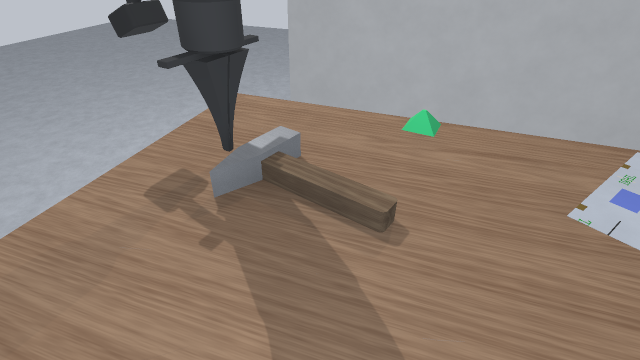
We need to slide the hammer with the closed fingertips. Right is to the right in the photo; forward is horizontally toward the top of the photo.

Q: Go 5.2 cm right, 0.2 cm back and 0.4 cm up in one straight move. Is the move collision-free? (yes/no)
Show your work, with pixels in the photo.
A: Path of the gripper's tip: [228, 149] to [271, 148]
Height above the table: 1.0 cm to 1.4 cm
After 3.4 cm, a finger hits the hammer at [256, 138].
Answer: no
